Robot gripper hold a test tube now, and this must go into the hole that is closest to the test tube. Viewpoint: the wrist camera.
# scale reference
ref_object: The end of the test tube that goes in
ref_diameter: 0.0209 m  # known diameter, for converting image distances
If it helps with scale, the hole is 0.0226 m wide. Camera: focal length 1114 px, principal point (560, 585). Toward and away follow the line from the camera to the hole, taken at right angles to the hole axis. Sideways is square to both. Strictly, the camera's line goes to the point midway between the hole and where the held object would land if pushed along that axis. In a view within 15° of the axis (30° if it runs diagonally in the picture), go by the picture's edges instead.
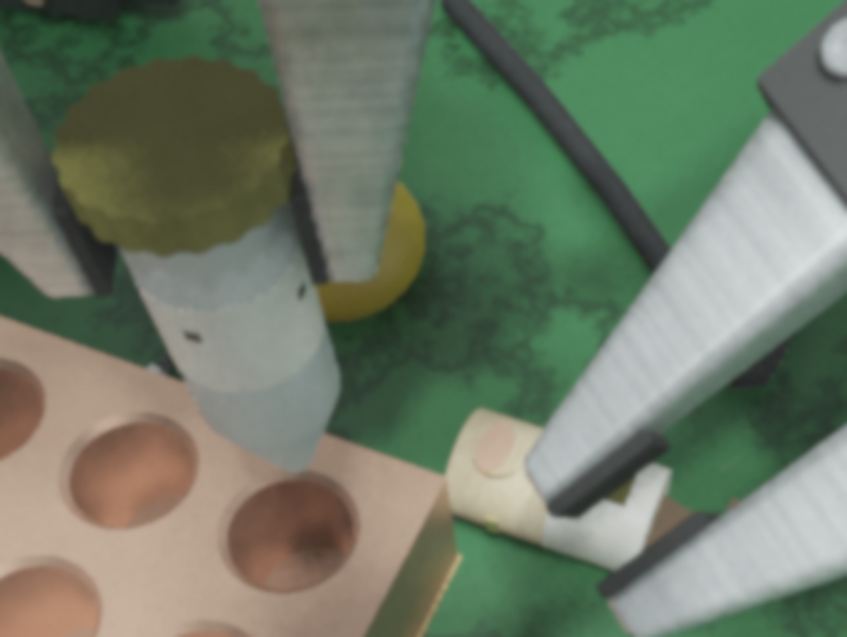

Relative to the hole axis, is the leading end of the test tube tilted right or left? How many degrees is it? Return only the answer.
Right, 1°
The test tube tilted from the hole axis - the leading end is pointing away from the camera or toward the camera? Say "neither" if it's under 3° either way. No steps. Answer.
neither
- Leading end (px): (296, 459)
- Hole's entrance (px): (288, 529)
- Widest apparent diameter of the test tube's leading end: 33 px
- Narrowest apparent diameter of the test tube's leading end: 26 px
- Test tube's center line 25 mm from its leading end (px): (258, 360)
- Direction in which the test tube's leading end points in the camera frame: [0.00, 0.46, 0.89]
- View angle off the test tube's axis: 36°
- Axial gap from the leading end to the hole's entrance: 22.6 mm
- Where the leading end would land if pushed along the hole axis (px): (320, 526)
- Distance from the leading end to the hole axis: 5.7 mm
